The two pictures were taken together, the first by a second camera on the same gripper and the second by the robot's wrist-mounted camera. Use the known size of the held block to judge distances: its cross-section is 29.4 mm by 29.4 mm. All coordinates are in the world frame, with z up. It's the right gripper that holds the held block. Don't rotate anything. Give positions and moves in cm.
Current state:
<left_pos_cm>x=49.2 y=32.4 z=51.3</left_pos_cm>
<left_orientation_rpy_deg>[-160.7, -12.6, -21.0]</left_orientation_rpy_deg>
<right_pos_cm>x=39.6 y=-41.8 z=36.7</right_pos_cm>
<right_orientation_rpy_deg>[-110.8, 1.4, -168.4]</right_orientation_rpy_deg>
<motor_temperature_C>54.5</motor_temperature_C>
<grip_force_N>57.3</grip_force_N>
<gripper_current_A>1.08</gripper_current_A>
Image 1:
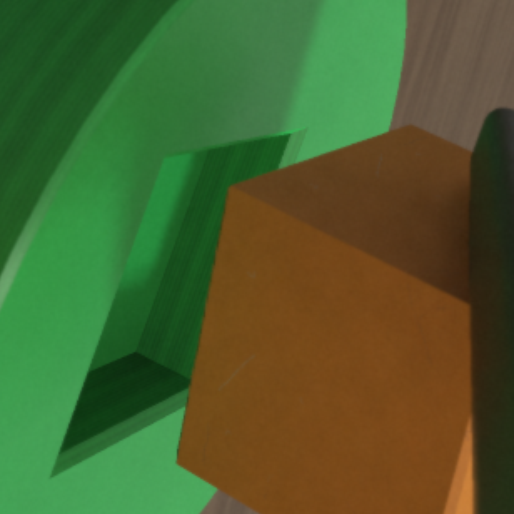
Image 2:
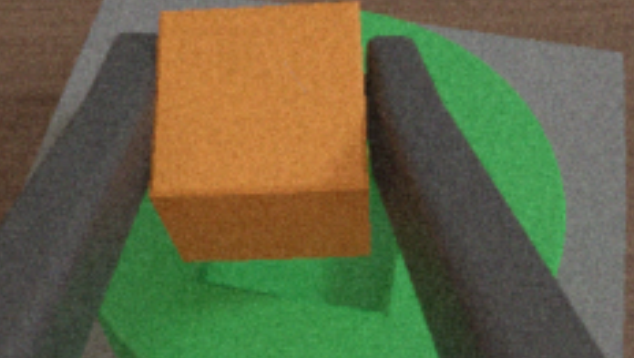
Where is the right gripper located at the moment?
x=39.6 y=-41.8 z=36.7
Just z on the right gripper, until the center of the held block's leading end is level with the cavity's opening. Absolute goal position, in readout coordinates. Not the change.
x=39.6 y=-41.8 z=35.7
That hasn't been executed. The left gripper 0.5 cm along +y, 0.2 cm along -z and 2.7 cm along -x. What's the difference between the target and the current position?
x=-2.7 y=0.5 z=-0.2
